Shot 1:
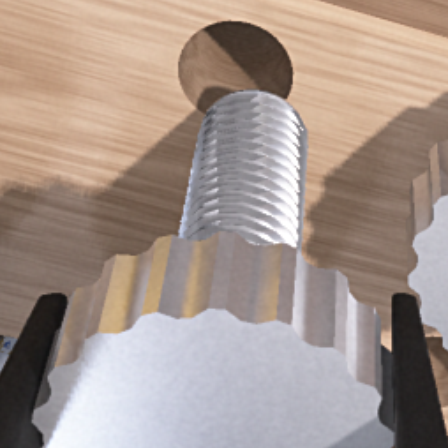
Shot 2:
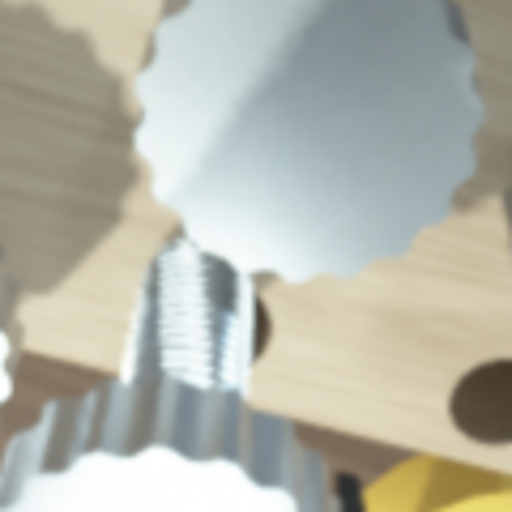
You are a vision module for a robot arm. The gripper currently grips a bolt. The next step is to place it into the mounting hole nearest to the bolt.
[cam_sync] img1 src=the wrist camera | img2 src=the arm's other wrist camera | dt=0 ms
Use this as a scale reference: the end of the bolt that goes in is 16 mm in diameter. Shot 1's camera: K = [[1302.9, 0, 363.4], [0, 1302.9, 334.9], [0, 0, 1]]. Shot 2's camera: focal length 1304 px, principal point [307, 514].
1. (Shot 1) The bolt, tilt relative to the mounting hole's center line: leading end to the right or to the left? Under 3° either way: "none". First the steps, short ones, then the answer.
Leading end at [253, 135]
50 mm back along its center line: [225, 361]
If it were straight, that would be at [225, 361]
The difference has a component of 0.0 px to the right
At about 8.76 px/mm, that's 0.0 / 8.76 = 0.0 mm
Its back end leans asin(0.0 / 50) = 0° that way
=> none
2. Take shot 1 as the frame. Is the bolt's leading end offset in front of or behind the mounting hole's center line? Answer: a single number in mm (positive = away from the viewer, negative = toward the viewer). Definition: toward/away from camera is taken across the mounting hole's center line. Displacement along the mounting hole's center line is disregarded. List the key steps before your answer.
Shot 1: leading end at [253, 135], mounting hole at [235, 73]
Shot 2: leading end at [197, 286], mounting hole at [217, 327]
Let g be the gap along the axis, d the offset away from shot 1's camera, and s the offset to the right in shot 1
s ≈ 3.8 mm
In shot 1 it looks 8.1 mm out along the axis: 0.48 g + 0.88 d - 0.02 s = 8.1
In shot 2 it looks -5.5 mm out along the axis: 0.53 g - 0.85 d - 0.04 s = -5.5
Solving: g = 2.6 mm, d = 7.9 mm
=> +7.9
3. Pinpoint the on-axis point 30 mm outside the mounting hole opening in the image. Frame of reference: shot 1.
[217, 191]
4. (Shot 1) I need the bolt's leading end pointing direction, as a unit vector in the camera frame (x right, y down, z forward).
[0.00, -0.64, 0.77]
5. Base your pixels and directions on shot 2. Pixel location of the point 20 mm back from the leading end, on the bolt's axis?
[187, 363]
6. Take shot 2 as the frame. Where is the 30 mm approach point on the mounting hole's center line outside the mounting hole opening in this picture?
[205, 449]
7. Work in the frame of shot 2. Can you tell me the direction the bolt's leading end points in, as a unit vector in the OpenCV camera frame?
[0.00, -0.64, 0.77]
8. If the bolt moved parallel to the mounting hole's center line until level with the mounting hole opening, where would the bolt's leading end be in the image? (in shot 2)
[198, 277]
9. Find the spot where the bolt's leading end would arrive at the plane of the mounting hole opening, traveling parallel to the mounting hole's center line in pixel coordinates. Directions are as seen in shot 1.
[255, 125]
